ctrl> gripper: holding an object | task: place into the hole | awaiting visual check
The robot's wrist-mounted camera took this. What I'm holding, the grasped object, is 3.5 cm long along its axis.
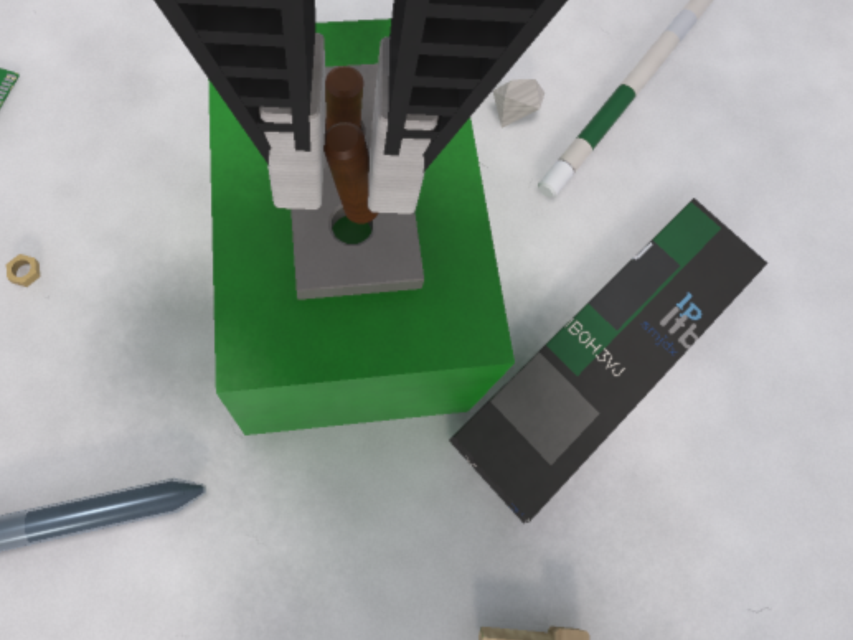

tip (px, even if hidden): (363, 208)
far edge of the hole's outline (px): (354, 204)
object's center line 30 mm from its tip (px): (345, 148)
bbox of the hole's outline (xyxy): [331, 204, 373, 243]
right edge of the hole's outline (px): (373, 225)
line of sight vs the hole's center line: 22°
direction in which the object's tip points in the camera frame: [0.10, 0.47, 0.88]
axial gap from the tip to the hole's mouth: 6.9 mm
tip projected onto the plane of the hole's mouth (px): (361, 219)

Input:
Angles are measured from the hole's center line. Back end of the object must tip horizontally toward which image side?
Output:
Right

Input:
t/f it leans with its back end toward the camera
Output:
false

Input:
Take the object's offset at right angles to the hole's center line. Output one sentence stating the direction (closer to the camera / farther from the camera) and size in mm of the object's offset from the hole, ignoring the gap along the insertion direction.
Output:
The object is 1.5 mm farther from the camera.

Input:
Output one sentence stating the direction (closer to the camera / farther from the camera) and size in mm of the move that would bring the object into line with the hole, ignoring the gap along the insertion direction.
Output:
Move it 1.5 mm closer to the camera.
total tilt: 10°
